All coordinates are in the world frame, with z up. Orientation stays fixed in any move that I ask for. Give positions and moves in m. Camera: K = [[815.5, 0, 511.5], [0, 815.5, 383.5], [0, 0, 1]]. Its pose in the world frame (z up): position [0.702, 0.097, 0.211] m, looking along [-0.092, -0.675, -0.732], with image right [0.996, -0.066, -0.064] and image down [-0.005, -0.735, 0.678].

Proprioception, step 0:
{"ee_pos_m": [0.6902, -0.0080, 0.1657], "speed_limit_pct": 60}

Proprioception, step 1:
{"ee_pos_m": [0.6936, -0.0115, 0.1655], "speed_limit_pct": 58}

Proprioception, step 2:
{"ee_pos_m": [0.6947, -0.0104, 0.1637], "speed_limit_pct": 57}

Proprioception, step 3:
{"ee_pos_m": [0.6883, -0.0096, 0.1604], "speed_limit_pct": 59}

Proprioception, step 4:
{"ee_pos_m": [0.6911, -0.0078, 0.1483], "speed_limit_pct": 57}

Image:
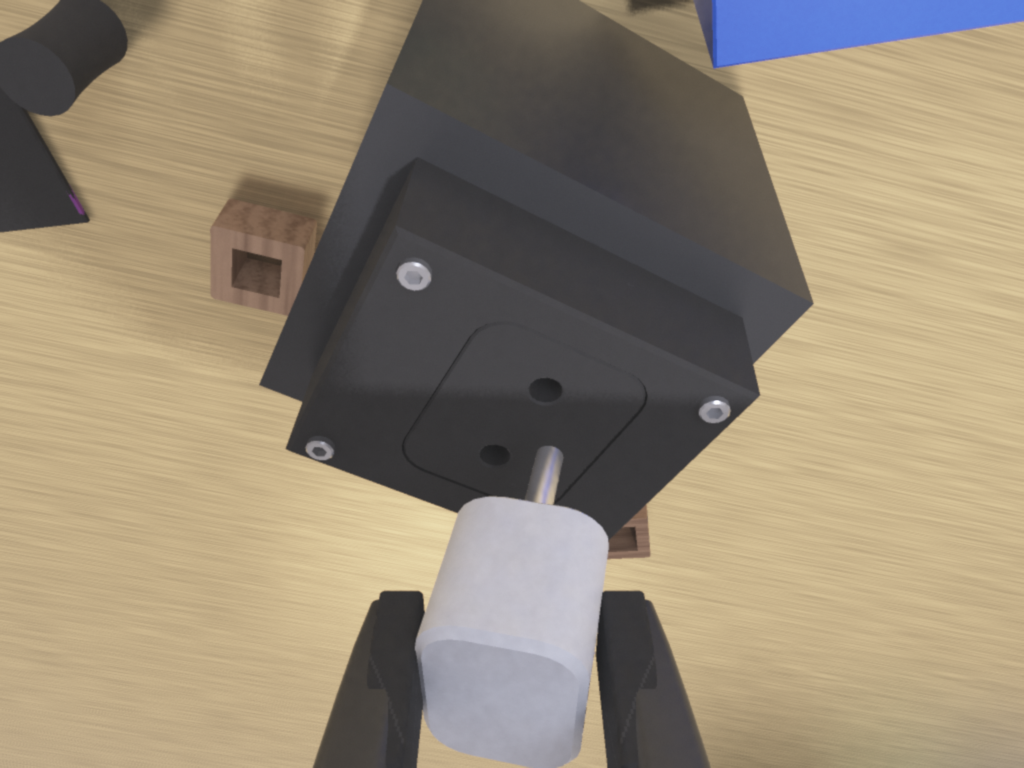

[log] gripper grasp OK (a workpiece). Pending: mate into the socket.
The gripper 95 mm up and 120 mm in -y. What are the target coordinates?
[0.6911, -0.1278, 0.2433]
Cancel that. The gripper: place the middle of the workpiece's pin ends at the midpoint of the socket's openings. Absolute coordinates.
[0.6858, -0.0027, 0.1374]
